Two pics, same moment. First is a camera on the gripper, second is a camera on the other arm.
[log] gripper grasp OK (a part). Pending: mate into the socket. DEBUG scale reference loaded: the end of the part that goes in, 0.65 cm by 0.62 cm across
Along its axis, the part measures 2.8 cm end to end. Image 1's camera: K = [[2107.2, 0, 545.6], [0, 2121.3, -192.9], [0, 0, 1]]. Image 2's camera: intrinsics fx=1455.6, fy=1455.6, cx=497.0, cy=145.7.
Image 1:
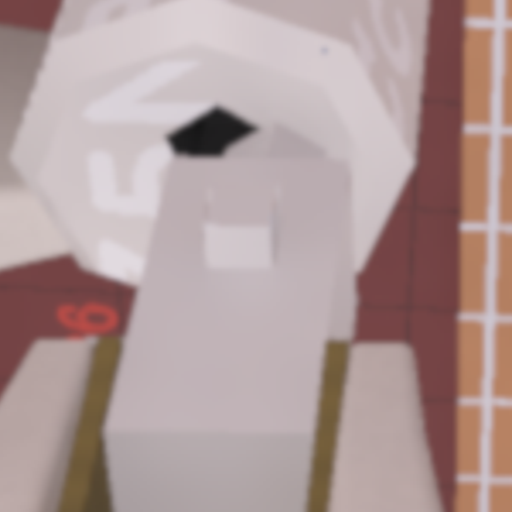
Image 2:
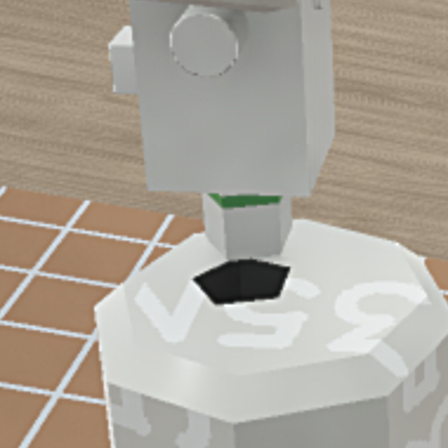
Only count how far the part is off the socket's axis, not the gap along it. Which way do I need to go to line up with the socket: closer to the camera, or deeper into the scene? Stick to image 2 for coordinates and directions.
Closer to the camera.
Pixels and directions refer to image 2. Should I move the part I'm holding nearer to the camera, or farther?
I should move it nearer.
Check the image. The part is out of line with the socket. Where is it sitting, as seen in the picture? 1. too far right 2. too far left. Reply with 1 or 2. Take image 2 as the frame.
1
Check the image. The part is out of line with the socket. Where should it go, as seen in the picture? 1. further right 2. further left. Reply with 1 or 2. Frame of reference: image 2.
2
